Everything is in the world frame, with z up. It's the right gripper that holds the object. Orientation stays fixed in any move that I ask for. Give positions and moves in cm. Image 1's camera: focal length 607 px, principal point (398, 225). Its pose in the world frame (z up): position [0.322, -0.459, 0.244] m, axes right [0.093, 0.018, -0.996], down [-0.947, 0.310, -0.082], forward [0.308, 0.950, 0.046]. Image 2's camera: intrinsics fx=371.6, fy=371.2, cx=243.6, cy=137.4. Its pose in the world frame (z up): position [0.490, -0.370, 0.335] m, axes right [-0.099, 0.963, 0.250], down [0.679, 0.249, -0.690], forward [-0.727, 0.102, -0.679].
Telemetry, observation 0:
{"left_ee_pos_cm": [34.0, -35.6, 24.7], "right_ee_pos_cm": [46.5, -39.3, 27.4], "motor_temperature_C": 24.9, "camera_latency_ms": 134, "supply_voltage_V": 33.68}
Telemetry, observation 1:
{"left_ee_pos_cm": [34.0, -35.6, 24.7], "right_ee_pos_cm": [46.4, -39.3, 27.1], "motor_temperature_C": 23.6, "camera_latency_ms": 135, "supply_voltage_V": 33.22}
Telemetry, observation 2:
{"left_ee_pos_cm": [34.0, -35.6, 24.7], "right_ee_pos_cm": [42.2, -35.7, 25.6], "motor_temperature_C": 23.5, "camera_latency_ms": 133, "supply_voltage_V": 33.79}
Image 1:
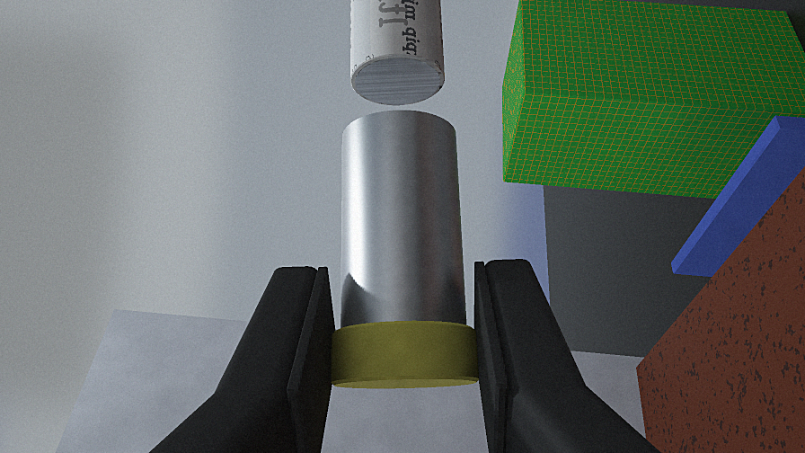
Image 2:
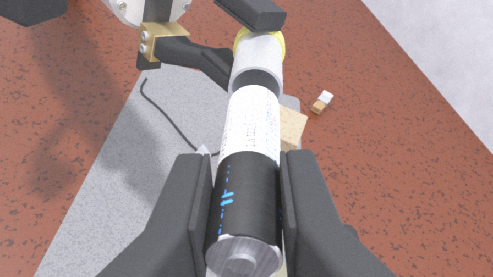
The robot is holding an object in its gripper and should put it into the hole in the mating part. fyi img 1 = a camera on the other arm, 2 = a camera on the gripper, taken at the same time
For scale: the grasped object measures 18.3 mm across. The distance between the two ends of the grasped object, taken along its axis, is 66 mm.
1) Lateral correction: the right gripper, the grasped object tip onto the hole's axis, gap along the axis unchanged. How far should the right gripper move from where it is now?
[0.0, 0.0, 0.0]
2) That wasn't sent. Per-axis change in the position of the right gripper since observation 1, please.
[-4.2, 3.6, -1.5]
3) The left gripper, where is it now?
[34.0, -35.6, 24.7]
